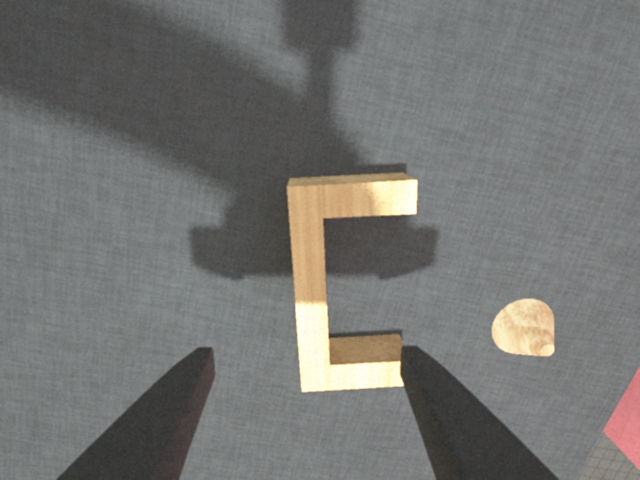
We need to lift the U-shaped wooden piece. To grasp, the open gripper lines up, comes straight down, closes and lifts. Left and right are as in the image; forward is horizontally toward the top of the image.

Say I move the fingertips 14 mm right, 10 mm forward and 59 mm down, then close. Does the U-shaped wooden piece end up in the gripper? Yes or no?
Yes

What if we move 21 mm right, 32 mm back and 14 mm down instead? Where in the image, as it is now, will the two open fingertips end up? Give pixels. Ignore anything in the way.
[270, 400] and [431, 398]

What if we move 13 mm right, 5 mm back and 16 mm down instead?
[252, 348] and [419, 346]
